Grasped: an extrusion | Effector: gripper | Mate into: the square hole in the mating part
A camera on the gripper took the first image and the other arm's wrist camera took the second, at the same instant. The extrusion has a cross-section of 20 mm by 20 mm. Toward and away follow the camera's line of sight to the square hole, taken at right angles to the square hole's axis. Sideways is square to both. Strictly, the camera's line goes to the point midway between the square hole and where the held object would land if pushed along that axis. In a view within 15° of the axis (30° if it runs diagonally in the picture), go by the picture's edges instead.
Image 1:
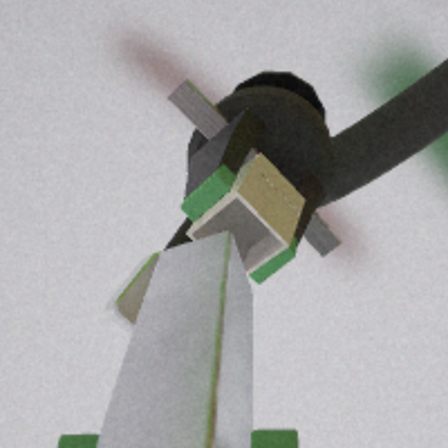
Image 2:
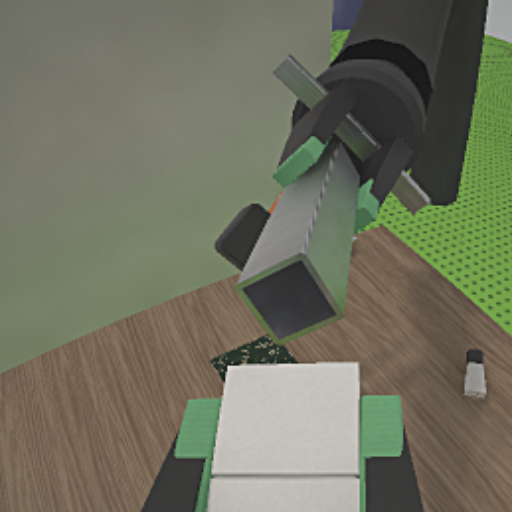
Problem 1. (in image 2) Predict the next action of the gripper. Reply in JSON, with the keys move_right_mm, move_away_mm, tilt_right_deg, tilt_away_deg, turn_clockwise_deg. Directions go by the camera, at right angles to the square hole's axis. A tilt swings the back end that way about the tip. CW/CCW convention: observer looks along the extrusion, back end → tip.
{"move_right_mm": 4.2, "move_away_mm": -4.5, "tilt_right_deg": -5, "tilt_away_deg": -15, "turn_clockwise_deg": -26}

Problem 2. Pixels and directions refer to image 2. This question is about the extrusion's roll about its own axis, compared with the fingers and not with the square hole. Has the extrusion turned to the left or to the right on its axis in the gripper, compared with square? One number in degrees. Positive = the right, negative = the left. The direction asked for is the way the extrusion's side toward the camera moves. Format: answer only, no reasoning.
15
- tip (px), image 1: (206, 273)
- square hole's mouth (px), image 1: (236, 239)
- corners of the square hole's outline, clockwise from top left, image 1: (191, 234), (236, 197), (284, 245), (237, 278)
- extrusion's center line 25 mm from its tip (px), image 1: (199, 319)
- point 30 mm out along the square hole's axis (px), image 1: (210, 293)
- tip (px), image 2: (289, 301)
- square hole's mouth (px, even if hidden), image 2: (300, 399)
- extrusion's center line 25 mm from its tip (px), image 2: (303, 255)
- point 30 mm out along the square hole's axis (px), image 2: (308, 288)
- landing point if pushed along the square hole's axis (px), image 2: (278, 408)
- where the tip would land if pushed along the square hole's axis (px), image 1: (234, 222)

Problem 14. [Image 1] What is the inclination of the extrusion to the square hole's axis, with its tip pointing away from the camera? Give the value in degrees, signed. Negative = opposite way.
14

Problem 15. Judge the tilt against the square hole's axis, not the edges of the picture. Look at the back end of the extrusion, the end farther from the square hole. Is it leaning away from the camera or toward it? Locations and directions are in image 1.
Toward it

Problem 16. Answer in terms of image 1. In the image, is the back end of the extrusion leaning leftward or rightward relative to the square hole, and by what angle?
Rightward, 8°

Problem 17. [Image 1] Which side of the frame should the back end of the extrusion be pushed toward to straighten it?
Left
